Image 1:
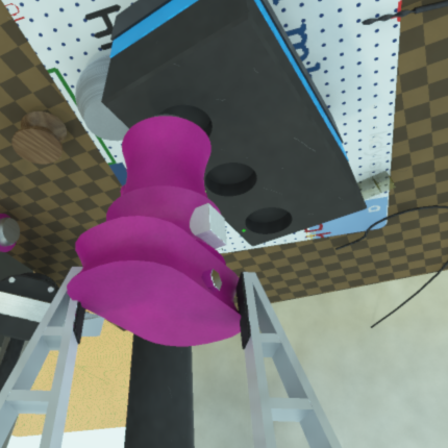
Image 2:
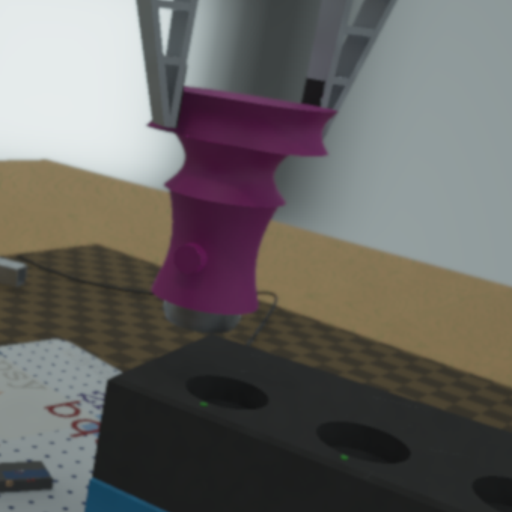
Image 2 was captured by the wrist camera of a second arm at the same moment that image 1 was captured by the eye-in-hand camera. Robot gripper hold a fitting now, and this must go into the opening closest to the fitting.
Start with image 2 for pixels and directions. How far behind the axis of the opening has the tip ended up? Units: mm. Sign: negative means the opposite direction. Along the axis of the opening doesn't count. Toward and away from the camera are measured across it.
8

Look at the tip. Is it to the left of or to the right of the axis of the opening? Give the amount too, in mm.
13 mm left
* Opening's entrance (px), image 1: (182, 127)
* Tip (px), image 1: (166, 135)
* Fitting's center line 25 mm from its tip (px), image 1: (165, 181)
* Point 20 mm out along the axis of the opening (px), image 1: (183, 158)
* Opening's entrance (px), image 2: (226, 391)
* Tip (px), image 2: (199, 321)
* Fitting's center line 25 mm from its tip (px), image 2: (213, 248)
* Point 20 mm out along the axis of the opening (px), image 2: (238, 334)
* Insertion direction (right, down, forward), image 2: [-0.12, 0.94, 0.33]
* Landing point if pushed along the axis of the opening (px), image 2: (189, 375)
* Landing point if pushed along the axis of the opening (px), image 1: (167, 105)
